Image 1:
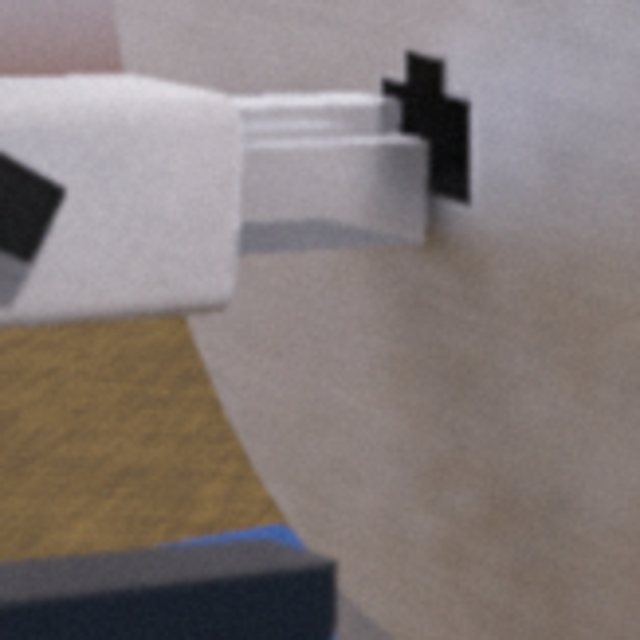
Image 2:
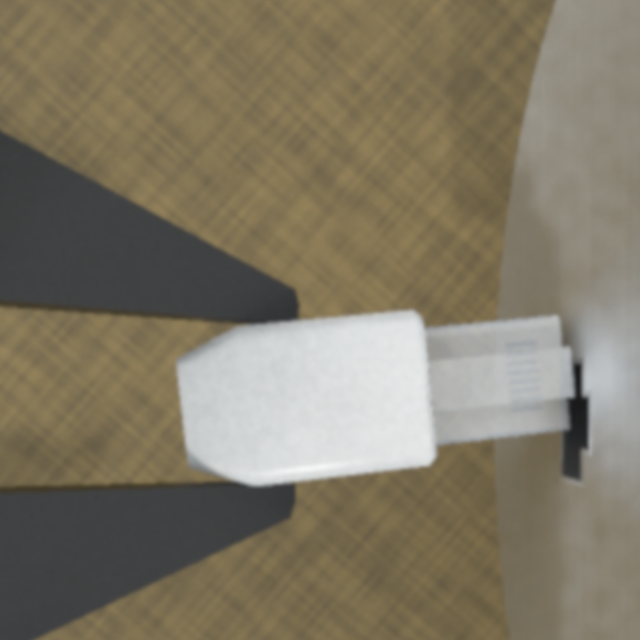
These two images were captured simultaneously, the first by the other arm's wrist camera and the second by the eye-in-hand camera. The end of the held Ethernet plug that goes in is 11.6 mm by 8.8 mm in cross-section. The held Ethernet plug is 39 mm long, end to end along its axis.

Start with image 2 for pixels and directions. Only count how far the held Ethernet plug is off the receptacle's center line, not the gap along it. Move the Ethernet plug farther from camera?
No

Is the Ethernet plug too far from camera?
Yes

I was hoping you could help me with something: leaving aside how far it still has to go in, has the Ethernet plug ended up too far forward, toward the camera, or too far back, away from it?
back

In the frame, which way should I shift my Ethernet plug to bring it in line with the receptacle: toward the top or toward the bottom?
bottom

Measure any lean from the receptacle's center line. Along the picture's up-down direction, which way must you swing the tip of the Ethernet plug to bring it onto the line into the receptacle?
Downward

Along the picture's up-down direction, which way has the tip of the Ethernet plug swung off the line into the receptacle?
Upward

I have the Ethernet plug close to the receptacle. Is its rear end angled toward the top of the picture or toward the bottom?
Bottom

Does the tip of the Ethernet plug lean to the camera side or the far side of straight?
It leans to the far side, by 4°.

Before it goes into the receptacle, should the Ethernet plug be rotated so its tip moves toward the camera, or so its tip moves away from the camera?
It should be rotated so its tip moves toward the camera.
